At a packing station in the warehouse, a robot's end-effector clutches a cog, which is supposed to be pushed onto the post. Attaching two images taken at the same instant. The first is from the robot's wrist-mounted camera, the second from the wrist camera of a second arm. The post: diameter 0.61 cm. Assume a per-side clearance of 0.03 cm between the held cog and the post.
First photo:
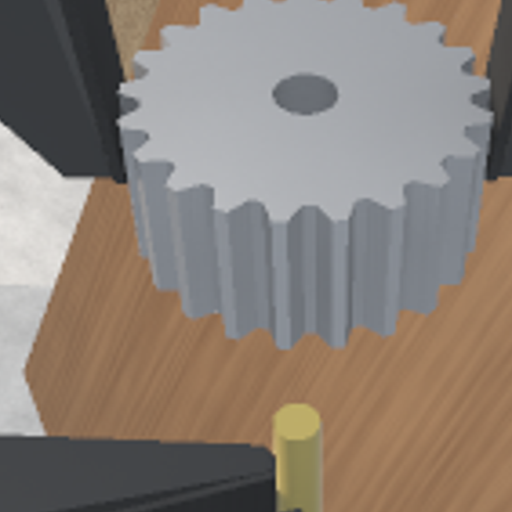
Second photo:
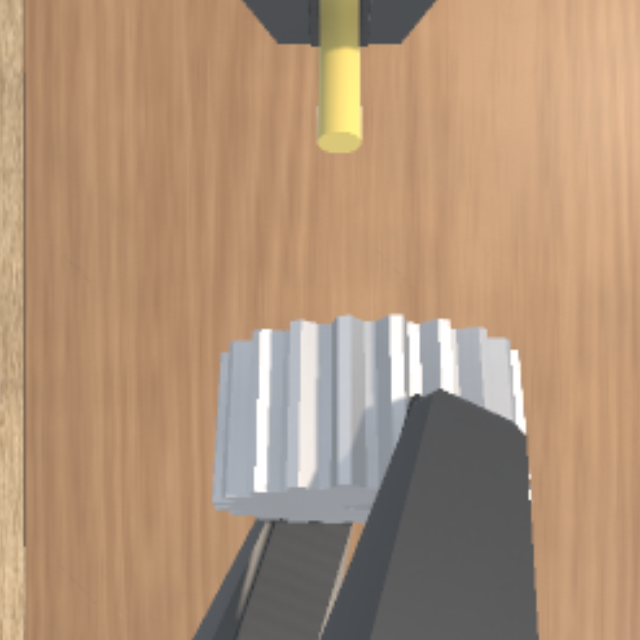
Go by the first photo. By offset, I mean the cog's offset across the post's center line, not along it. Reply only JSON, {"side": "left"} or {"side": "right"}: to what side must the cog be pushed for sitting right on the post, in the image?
{"side": "left"}

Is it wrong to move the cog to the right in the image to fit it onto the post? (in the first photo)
Yes

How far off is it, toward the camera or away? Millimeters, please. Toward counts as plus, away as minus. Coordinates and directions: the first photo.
-5 mm
